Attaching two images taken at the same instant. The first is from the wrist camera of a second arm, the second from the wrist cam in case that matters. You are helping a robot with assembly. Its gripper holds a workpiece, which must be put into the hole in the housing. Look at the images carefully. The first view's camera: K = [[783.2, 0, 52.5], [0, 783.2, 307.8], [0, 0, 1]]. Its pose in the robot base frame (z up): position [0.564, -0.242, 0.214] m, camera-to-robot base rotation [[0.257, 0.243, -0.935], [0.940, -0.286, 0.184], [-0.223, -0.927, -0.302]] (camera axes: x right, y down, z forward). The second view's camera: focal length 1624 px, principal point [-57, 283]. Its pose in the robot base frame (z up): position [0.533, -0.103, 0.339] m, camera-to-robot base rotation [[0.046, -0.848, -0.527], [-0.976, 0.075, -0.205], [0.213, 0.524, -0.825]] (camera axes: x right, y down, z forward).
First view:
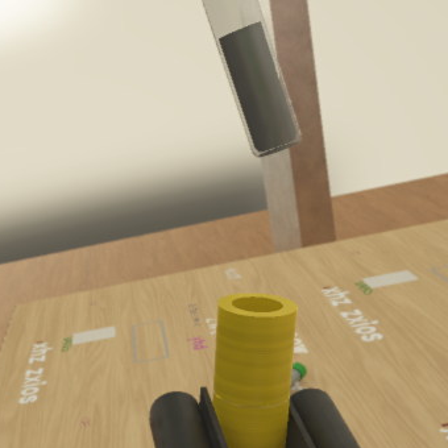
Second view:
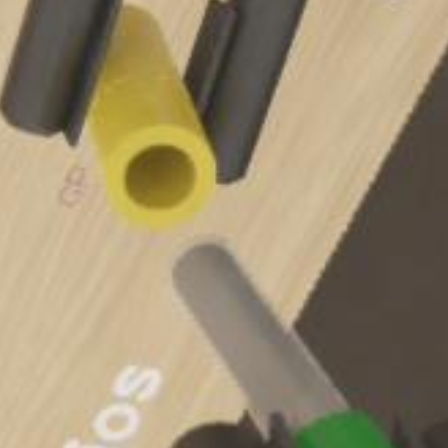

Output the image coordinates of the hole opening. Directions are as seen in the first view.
[257, 304]
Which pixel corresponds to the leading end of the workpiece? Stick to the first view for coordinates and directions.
[278, 149]
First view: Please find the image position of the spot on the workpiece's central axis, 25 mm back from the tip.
[233, 11]
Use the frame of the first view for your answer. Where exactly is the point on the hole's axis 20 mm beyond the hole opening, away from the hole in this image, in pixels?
[264, 202]
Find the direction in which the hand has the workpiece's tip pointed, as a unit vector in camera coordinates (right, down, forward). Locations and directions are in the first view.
[0.36, 0.91, 0.19]
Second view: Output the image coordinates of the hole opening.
[159, 177]
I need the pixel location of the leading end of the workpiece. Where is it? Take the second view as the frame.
[195, 261]
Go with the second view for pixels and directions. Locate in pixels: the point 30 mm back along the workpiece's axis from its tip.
[320, 441]
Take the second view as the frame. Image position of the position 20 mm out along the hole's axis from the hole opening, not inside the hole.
[181, 246]
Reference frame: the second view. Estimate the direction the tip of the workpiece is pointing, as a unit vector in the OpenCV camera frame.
[-0.32, -0.62, 0.71]
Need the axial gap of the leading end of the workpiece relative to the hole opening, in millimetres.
30 mm
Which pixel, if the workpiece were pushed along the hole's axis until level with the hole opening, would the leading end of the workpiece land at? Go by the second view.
[160, 155]
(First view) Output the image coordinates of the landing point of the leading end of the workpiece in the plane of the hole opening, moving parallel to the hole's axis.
[266, 309]
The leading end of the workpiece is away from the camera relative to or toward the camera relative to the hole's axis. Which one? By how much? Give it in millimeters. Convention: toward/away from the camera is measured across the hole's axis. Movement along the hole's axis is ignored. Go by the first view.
Toward, 3 mm
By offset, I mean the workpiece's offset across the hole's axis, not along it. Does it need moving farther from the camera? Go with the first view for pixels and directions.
Yes.
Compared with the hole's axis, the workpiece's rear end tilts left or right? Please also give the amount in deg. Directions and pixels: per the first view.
Left, 21 degrees
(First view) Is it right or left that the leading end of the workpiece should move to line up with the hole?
Left
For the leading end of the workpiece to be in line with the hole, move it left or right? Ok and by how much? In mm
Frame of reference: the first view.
Left, 2 mm
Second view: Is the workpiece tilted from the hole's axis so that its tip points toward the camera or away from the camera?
Toward
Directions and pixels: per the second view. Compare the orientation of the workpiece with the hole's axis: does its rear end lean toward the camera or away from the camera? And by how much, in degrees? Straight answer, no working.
Away, 18 degrees
